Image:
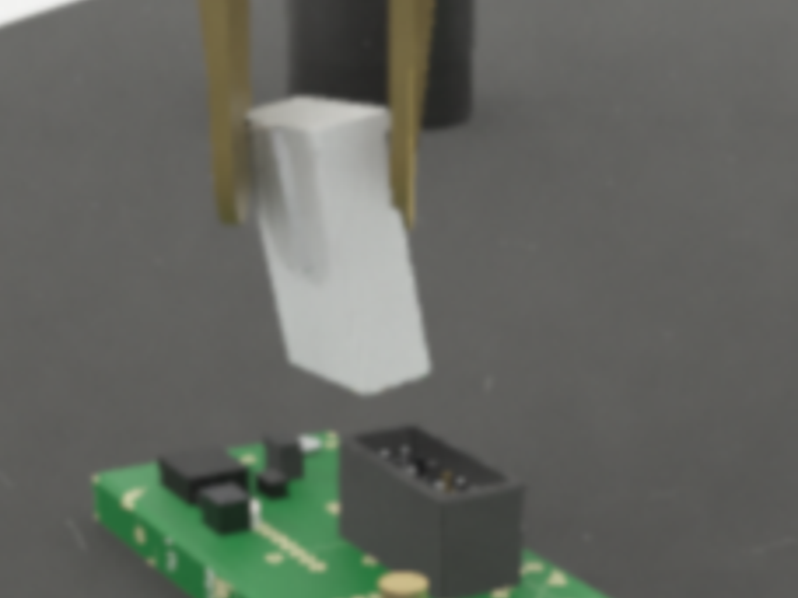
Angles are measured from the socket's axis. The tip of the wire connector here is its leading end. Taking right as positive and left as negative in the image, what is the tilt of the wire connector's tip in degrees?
11°
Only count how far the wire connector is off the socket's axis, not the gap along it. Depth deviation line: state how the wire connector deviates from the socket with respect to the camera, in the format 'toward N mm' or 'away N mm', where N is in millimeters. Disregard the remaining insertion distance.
away 5.2 mm
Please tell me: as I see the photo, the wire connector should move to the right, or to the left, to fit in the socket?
To the right
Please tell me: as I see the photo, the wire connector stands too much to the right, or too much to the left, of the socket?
Too much to the left
